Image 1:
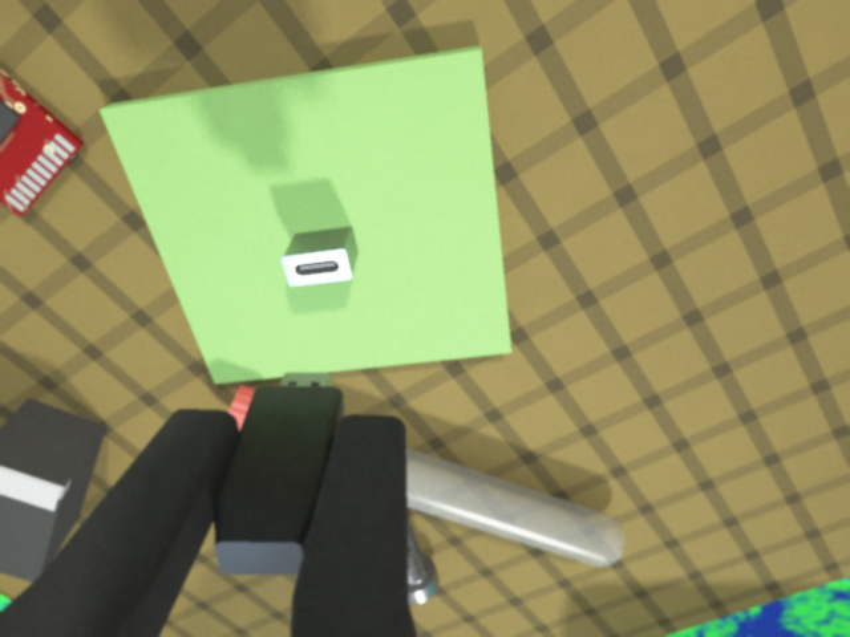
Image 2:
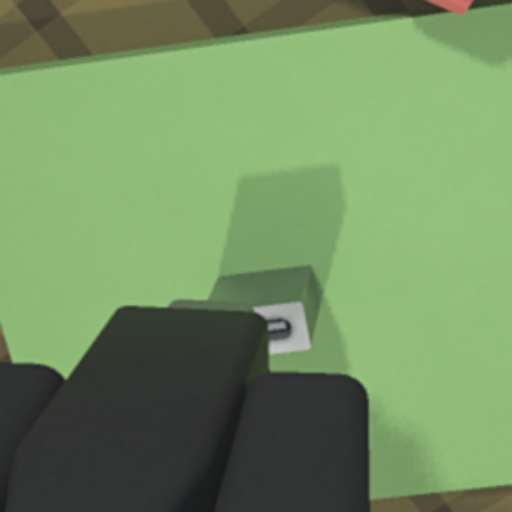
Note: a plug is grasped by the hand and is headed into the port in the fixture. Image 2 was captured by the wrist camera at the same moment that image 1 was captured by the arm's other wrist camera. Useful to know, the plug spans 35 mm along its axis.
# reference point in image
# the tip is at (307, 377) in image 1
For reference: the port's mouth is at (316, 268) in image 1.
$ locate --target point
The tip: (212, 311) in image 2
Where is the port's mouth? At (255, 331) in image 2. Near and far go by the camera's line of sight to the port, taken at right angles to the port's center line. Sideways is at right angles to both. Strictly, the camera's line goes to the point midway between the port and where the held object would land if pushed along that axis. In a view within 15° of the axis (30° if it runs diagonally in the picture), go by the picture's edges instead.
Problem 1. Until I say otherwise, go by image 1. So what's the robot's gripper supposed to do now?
Twist the plug 10° counterclockwise, as seen from its back end. Shift the plug 4.9 mm left and 10.1 mm toward the camera. Then slide it straight in.
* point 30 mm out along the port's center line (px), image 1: (277, 367)
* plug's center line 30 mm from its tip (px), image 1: (269, 524)
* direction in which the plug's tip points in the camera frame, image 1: [-0.01, -0.52, 0.85]
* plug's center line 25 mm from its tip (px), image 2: (131, 465)
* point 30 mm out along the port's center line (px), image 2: (200, 489)
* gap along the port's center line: 17.9 mm
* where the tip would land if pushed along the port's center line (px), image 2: (244, 239)
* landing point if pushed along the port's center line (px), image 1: (326, 320)

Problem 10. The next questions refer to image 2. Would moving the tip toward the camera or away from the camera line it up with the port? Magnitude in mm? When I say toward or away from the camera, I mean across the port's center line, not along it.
away, 10.1 mm

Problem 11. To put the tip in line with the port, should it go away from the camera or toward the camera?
away
